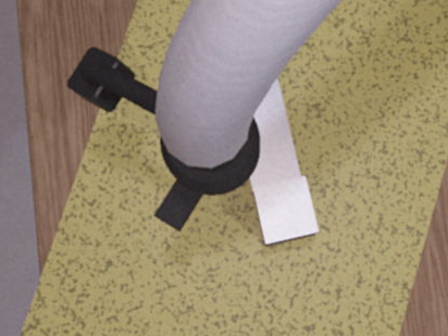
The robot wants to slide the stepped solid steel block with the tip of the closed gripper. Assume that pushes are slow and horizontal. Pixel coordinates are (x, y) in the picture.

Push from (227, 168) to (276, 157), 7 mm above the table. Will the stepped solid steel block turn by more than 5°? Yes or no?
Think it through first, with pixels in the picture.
In the picture, it goes mostly right.
The center of mass is at (278, 185).
The push's line passes above the center of mass.
Pushing right, above the center of mass, turns it clockwise.
Answer: Yes
